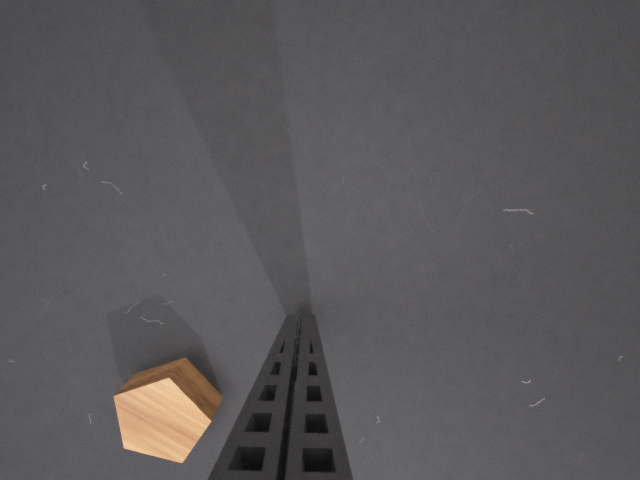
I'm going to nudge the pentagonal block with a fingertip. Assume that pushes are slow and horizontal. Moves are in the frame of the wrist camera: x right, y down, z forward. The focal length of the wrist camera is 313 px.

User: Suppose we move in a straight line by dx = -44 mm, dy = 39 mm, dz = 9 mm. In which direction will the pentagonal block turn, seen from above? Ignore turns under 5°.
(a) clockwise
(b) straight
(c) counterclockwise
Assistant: a
